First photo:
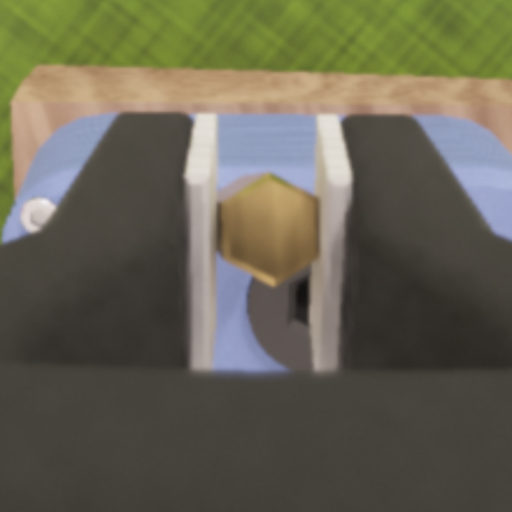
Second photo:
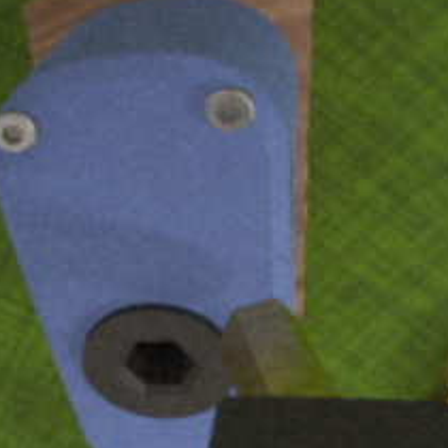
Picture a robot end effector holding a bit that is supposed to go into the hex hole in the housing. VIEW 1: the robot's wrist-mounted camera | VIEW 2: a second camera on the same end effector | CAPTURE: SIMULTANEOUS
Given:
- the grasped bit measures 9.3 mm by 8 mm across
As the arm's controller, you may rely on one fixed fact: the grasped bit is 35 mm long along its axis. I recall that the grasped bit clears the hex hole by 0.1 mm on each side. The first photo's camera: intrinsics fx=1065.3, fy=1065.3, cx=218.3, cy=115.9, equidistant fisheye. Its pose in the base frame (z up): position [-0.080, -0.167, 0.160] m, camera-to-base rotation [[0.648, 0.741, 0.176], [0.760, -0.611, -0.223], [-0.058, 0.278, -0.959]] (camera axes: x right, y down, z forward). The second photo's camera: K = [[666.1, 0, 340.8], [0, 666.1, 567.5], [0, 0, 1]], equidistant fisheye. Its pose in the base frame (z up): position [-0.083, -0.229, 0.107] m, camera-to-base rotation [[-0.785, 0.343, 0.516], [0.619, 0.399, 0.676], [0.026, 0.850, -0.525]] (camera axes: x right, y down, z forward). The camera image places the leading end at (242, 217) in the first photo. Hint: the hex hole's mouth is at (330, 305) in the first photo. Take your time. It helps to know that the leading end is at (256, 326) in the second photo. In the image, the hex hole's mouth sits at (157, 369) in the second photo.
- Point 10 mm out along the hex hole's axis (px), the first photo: (341, 344)
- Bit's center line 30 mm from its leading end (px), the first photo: (266, 227)
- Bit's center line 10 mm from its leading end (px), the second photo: (285, 391)
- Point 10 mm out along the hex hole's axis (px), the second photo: (146, 430)
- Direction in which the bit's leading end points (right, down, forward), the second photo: [-0.36, -0.85, 0.39]
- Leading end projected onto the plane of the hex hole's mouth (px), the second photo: (259, 300)
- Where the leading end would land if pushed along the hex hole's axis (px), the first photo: (240, 202)
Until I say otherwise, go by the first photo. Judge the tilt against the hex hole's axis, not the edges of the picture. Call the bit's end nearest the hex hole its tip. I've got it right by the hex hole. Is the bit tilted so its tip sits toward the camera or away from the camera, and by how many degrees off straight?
Tip away from the camera, 19°
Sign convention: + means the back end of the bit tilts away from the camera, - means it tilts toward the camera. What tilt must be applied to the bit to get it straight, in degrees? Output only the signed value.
+19
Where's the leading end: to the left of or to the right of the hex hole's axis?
Left
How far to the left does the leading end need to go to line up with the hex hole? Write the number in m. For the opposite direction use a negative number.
-0.0077
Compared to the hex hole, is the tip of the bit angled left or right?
Left.
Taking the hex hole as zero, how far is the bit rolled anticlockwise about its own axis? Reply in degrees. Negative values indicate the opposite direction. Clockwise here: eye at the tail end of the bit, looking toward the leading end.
3
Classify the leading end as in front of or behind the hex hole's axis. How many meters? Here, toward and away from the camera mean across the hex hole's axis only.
In front, 0.0157 m
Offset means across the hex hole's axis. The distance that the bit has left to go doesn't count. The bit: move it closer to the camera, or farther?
Farther
